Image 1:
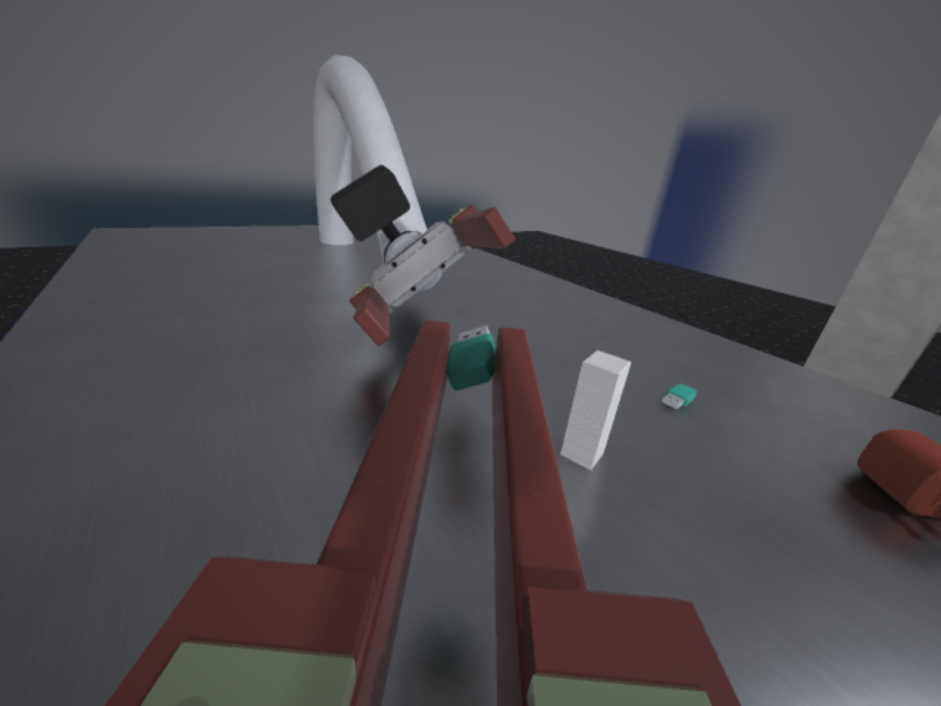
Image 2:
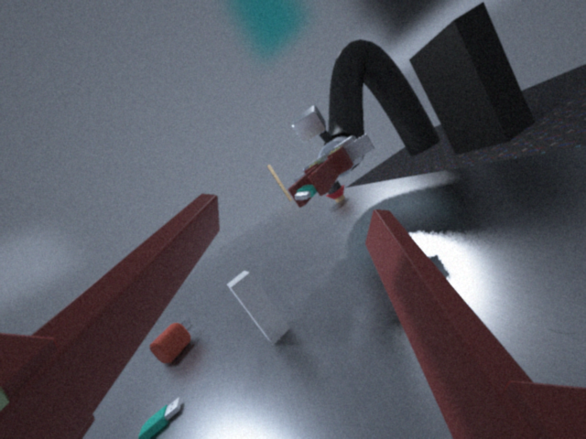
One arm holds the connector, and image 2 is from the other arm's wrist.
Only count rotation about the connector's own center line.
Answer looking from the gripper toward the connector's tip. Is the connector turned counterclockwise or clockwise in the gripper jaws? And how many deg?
counterclockwise, 24 degrees
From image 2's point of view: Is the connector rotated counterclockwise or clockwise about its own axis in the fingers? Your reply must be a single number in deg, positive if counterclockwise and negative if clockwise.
-24
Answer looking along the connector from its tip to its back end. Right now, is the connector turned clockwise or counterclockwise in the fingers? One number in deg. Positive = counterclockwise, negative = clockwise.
-24
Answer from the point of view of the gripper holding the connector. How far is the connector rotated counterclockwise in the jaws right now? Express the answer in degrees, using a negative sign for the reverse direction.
24
